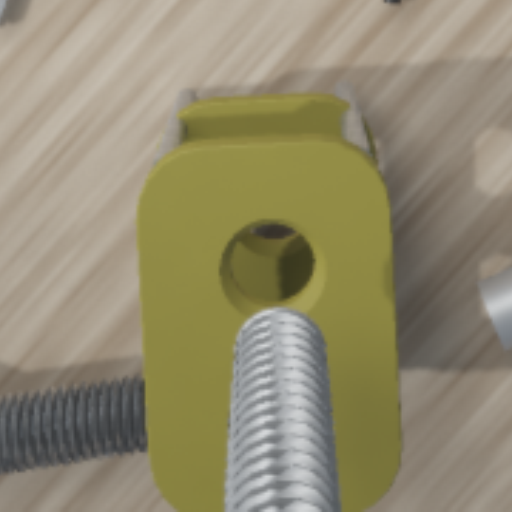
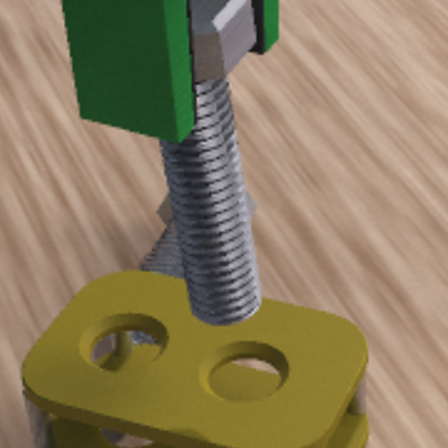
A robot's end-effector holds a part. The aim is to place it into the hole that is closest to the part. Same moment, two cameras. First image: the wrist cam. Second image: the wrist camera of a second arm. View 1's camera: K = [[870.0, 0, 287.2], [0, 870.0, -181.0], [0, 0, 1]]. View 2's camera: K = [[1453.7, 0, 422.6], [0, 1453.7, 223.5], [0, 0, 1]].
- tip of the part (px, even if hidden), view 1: [280, 348]
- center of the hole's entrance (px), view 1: [272, 271]
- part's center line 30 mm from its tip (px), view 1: [282, 502]
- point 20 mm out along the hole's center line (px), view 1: [271, 334]
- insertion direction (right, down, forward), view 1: [0.00, -0.02, 1.00]
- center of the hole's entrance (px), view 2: [244, 370]
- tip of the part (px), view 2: [226, 304]
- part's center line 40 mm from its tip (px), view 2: [200, 152]
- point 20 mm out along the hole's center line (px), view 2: [238, 303]
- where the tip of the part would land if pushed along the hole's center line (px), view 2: [232, 372]
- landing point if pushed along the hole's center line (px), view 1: [280, 282]

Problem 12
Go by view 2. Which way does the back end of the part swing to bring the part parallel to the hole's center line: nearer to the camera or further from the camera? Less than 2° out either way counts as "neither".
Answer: neither

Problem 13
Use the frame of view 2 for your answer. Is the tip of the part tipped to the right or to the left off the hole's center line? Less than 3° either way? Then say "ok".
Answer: right

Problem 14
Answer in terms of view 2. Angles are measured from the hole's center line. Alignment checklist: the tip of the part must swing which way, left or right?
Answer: left

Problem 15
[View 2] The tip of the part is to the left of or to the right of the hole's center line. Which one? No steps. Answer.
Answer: left
